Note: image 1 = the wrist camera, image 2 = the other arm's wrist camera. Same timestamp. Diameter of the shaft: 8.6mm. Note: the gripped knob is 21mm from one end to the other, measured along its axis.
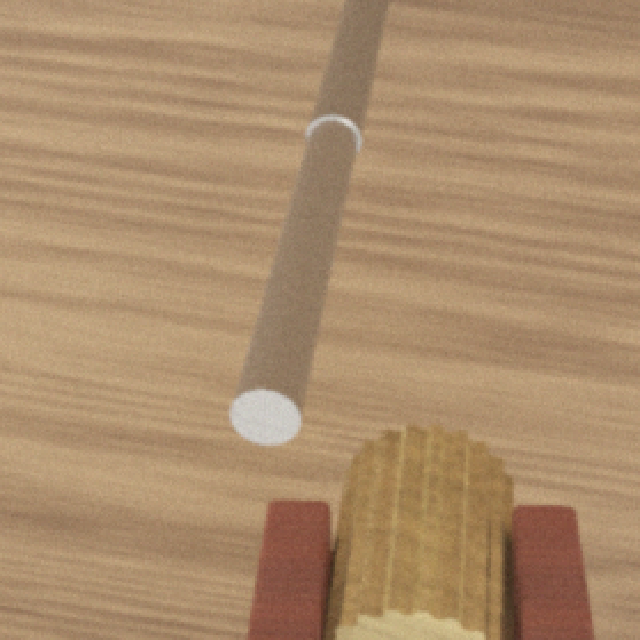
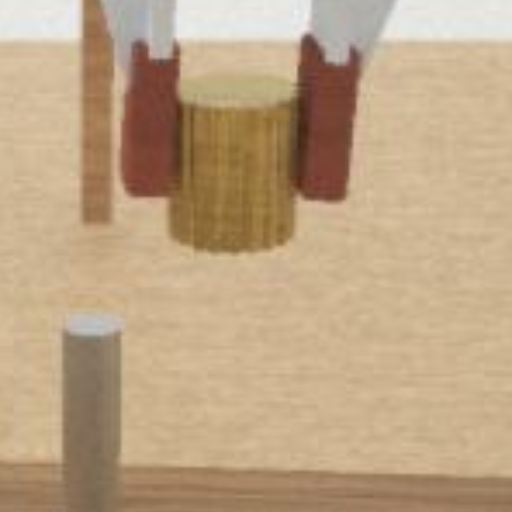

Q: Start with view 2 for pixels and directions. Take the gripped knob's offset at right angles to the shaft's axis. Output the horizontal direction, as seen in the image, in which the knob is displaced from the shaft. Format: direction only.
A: right

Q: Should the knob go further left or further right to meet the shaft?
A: left

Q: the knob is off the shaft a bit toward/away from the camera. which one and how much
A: away, 6.0 mm

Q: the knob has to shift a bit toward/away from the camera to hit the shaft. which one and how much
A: toward, 6.0 mm

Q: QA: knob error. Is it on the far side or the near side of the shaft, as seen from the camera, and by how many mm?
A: Far side, 6.0 mm

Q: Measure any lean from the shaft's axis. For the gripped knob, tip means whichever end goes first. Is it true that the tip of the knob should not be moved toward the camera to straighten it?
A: No
